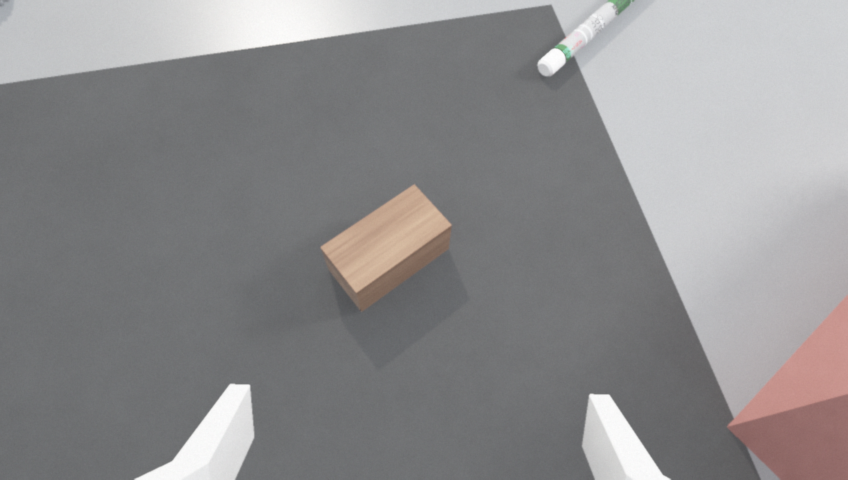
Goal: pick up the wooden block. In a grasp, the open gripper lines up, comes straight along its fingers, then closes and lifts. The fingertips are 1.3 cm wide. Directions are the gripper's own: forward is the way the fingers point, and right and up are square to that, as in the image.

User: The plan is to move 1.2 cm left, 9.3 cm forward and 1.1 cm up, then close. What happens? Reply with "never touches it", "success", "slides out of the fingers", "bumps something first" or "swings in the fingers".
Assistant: success

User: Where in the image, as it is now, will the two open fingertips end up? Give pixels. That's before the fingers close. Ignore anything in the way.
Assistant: [294, 226] and [487, 231]
